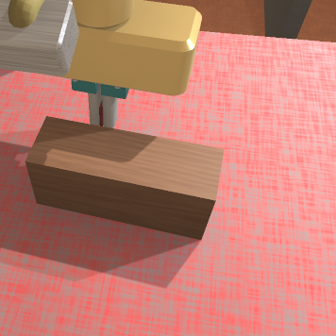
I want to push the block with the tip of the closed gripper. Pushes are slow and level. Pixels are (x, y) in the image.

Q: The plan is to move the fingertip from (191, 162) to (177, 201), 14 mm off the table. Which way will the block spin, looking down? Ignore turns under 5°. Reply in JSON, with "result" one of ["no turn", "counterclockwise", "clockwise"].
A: {"result": "clockwise"}
